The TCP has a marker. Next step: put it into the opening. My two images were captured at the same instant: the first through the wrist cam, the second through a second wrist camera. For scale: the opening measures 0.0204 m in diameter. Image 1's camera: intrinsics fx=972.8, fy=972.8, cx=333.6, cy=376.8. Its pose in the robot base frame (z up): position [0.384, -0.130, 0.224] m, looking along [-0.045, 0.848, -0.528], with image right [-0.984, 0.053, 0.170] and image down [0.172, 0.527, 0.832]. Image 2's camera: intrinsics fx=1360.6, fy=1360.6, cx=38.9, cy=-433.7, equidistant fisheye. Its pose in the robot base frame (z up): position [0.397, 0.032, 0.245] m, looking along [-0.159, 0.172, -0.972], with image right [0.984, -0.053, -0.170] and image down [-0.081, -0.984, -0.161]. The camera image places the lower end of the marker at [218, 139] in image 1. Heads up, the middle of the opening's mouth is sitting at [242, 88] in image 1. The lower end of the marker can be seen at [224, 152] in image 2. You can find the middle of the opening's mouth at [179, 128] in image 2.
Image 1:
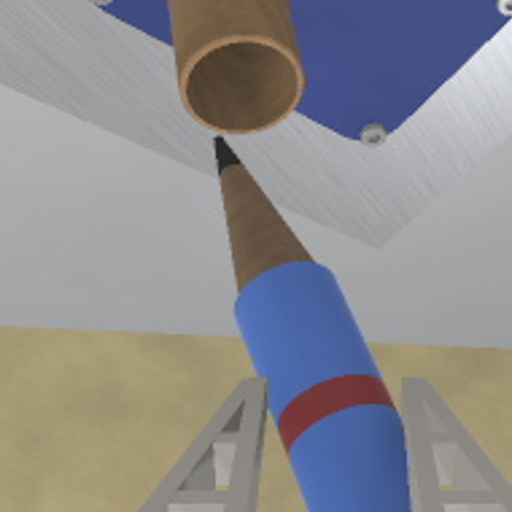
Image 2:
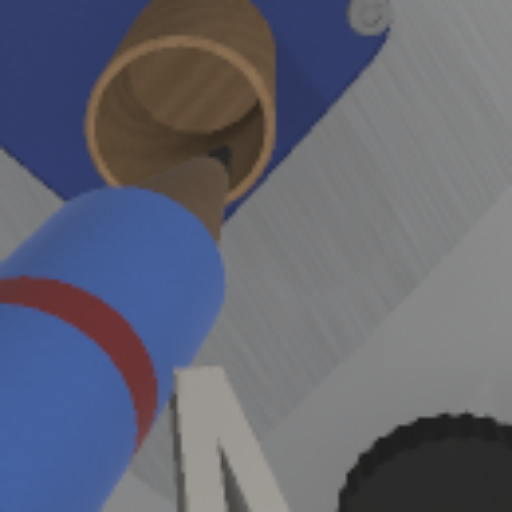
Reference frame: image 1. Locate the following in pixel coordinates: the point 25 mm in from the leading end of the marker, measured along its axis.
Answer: [260, 239]

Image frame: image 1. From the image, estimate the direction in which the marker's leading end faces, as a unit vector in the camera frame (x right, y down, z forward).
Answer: [-0.34, -0.78, 0.53]

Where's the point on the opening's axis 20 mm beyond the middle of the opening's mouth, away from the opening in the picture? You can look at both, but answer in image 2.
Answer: [166, 173]

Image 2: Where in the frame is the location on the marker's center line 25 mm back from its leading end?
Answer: [167, 227]

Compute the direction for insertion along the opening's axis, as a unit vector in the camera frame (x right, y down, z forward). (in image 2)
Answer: [0.17, 0.16, 0.97]

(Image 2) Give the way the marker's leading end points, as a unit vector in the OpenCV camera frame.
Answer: [0.34, 0.12, 0.93]

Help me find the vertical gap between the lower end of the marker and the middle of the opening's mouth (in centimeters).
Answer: 1.19 cm

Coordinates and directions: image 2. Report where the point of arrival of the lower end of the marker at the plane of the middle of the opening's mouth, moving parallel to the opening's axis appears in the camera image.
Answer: [228, 127]

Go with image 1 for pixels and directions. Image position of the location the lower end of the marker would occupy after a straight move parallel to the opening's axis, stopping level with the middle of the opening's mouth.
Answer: [211, 93]

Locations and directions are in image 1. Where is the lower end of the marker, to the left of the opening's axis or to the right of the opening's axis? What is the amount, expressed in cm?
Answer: Left, 0.58 cm

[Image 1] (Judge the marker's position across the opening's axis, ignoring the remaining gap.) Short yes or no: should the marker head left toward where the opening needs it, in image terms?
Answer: No

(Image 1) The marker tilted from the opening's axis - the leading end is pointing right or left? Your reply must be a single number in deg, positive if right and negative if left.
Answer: -10

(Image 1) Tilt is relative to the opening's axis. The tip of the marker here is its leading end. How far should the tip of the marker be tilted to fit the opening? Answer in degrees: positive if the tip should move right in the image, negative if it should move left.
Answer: +10°

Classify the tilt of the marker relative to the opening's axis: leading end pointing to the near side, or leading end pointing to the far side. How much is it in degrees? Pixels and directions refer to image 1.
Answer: Far side, 1°

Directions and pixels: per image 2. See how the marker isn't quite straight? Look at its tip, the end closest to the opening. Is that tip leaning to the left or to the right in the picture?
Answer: Right

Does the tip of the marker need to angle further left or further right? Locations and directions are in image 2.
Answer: Further left
